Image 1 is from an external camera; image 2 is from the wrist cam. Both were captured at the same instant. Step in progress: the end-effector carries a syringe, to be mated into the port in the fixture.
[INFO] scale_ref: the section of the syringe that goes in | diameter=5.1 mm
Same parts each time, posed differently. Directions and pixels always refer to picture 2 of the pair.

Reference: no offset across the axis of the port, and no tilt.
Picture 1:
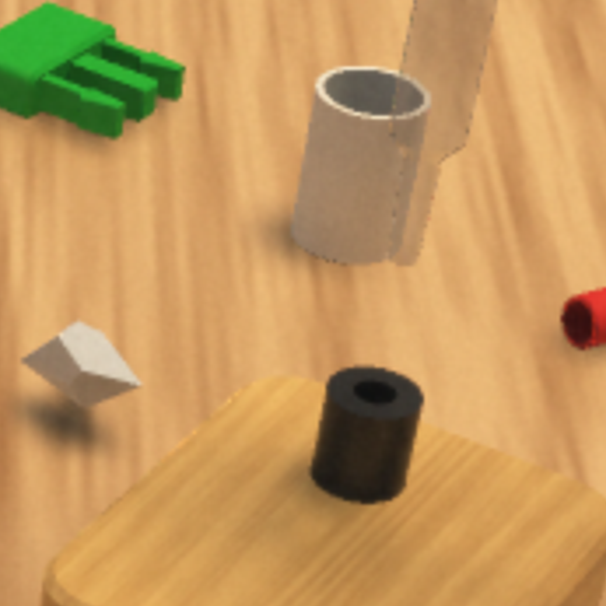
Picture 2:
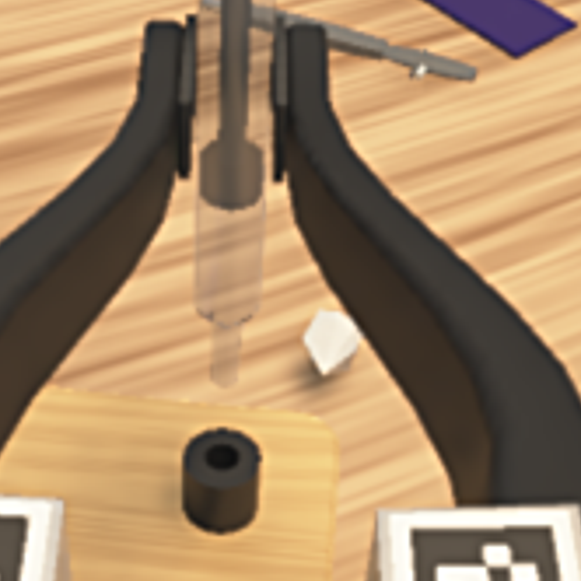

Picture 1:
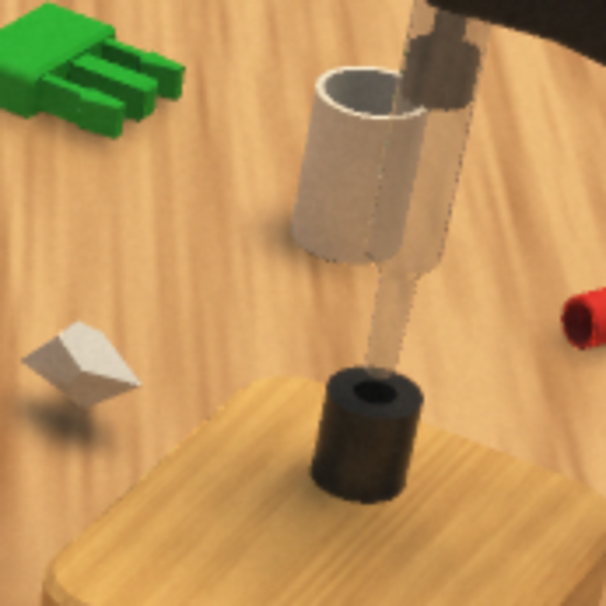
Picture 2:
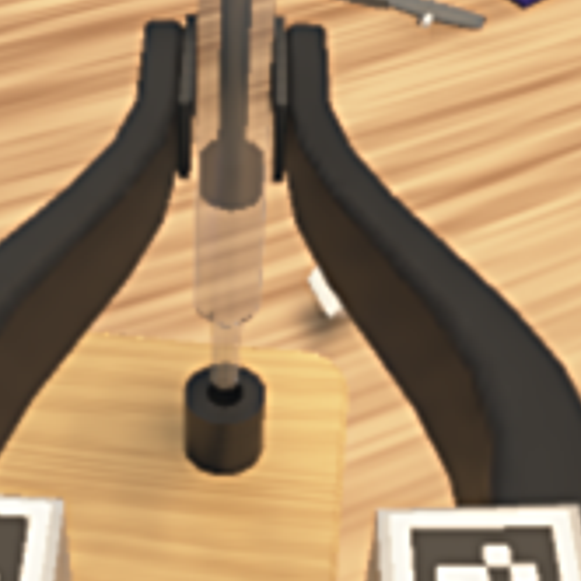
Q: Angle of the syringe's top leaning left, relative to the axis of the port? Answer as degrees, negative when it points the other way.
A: 0.0
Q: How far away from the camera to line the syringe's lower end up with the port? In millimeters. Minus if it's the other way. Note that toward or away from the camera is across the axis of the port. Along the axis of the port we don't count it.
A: 0.0
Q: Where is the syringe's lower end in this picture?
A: x=224, y=378
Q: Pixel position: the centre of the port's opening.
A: x=225, y=392

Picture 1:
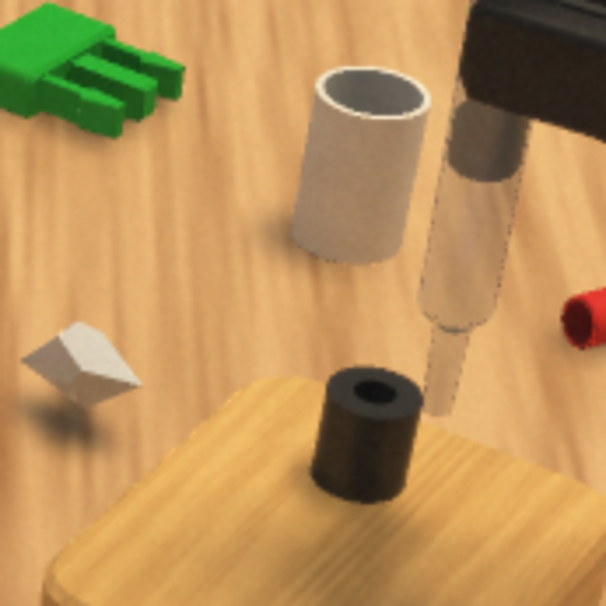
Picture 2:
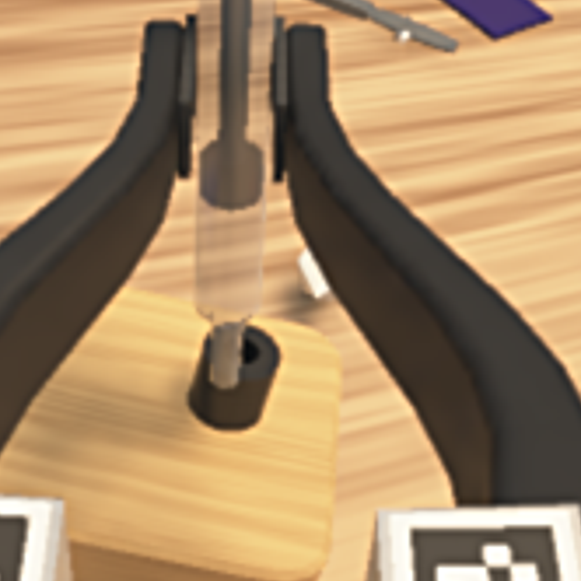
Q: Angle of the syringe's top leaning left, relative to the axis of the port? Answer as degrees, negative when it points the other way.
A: 10.0
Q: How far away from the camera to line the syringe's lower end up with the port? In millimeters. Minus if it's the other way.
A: 10.2
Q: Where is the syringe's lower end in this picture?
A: x=224, y=378
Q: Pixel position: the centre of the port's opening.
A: x=242, y=350
